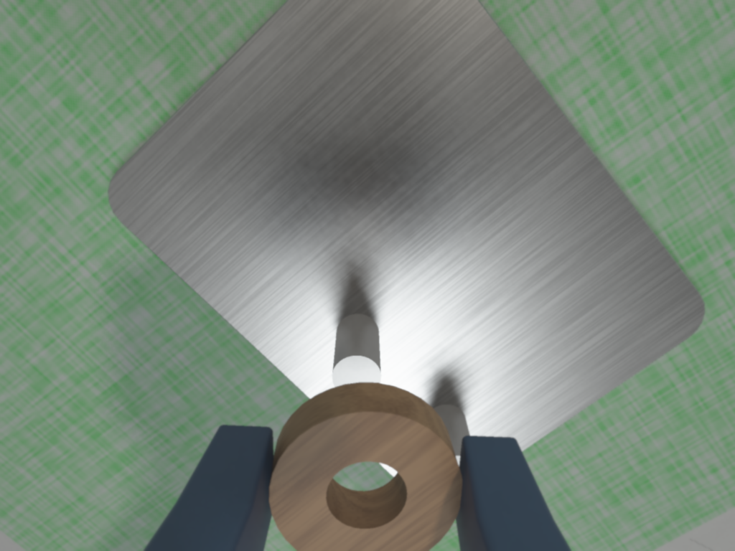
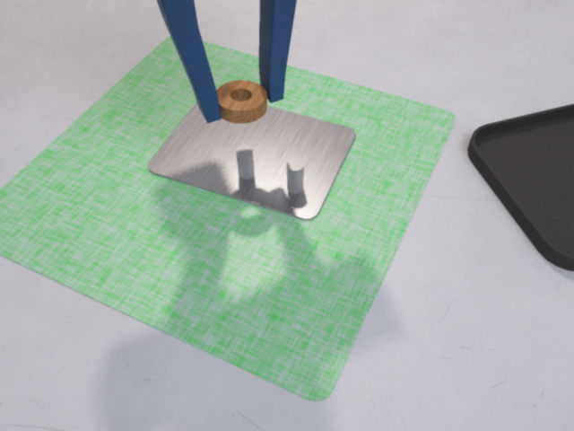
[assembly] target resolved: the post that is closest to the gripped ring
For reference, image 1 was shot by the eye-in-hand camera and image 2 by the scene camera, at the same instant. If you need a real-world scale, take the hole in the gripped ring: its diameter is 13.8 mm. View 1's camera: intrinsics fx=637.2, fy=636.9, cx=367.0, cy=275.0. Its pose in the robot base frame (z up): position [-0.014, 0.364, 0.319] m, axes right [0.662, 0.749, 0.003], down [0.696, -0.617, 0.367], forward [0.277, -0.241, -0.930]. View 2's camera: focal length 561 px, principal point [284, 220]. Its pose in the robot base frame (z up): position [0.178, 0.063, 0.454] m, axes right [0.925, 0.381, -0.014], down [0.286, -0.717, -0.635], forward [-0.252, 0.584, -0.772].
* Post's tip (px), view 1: [356, 377]
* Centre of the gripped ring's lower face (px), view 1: [363, 459]
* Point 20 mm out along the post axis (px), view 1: [355, 427]
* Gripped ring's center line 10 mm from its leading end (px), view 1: [366, 495]
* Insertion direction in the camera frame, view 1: [0.00, -0.37, 0.93]
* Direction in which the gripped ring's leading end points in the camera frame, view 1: [-0.05, -0.33, 0.94]
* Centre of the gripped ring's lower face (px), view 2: [241, 108]
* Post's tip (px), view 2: [244, 150]
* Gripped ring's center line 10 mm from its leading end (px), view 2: [240, 94]
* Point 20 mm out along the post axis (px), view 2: [242, 127]
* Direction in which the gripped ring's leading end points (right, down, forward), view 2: [-0.02, 0.68, 0.74]
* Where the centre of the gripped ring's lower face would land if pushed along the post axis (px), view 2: [245, 146]
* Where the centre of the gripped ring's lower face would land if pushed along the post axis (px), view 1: [364, 367]
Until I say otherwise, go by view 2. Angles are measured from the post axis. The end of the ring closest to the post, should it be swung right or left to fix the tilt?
It should be swung right.
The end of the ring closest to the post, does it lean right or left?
It leans left.
